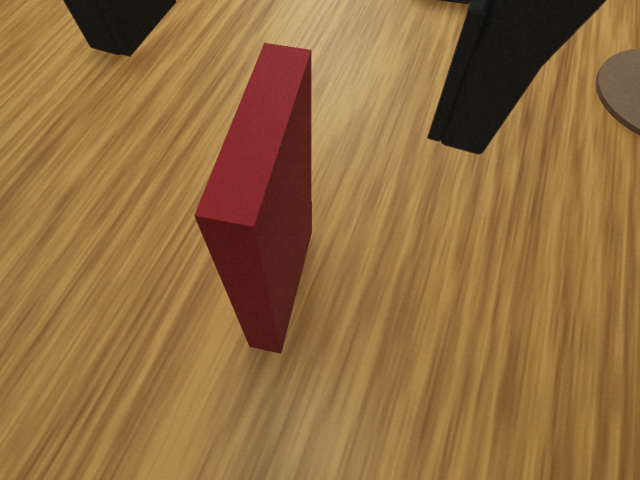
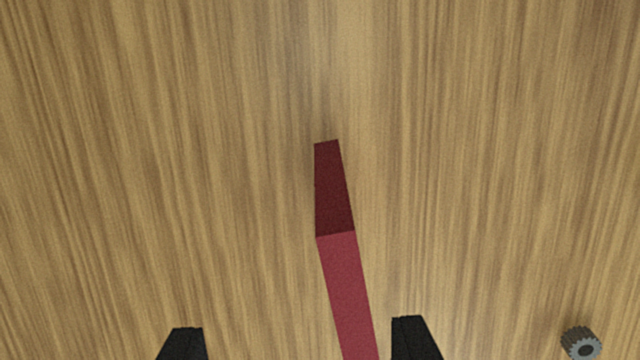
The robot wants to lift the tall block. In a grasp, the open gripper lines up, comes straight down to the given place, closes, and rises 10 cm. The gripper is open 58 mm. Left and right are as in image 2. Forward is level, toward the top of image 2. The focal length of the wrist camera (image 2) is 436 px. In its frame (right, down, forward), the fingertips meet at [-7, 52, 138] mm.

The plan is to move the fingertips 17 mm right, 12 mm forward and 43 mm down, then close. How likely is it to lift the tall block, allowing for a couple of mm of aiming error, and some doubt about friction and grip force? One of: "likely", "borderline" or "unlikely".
borderline
